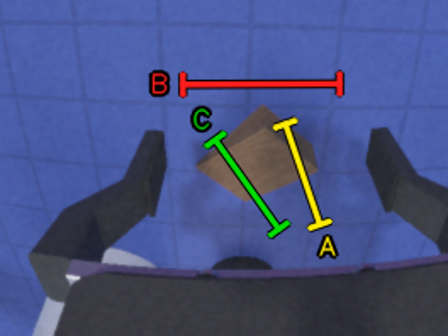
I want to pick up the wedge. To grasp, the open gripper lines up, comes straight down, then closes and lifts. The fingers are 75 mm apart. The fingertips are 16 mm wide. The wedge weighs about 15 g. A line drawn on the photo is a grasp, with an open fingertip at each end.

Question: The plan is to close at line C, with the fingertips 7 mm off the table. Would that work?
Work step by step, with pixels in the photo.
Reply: Open fingertips: (215, 139) and (278, 229)
Way in: clear.
The fingers overlap it by 8 mm from their tips.
They meet a corner or a slope.
That's too steep for friction to hold.
Answer: No
